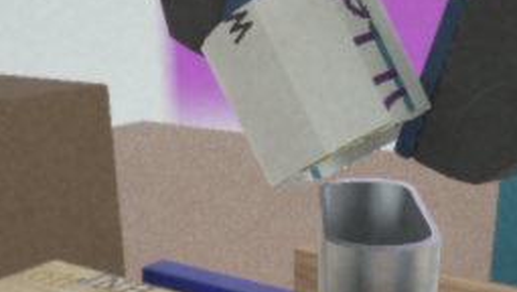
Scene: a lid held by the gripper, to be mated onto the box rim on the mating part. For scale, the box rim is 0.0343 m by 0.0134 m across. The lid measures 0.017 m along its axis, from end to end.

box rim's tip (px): (373, 209)
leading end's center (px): (358, 153)
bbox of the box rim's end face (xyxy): [319, 178, 440, 251]
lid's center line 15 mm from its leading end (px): (303, 40)
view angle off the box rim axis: 74.8°
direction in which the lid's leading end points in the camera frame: [0.46, 0.88, 0.11]
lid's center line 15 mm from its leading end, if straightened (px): (362, 22)
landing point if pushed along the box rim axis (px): (356, 211)

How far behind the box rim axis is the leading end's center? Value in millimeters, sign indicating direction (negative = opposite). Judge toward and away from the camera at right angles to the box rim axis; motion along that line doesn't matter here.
-1.1

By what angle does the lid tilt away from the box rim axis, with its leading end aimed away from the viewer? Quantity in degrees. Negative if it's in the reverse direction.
-14.3

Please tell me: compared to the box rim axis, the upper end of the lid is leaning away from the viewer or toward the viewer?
away

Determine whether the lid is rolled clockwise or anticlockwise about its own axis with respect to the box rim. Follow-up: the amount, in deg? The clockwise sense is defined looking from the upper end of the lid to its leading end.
clockwise, 5.5°

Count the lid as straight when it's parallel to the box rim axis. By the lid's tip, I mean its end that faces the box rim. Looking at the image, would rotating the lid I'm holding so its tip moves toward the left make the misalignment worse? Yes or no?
No

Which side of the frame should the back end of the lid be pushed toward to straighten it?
Right

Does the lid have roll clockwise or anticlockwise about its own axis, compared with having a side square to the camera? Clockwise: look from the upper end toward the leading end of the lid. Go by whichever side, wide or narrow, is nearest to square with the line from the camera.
clockwise
